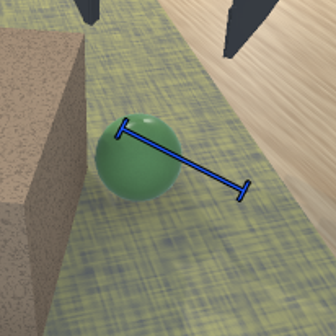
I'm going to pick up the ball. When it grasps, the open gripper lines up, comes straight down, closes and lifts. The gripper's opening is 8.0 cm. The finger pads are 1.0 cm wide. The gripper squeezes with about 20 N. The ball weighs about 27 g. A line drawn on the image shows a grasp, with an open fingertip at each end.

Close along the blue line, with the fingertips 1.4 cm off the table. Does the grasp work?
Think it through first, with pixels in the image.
Open fingertips: (121, 128) and (243, 191)
Way in: clear.
The fingers overlap it by 2.2 cm from their tips.
They only catch its edge, so the first finger pushes it aside.
Answer: No.
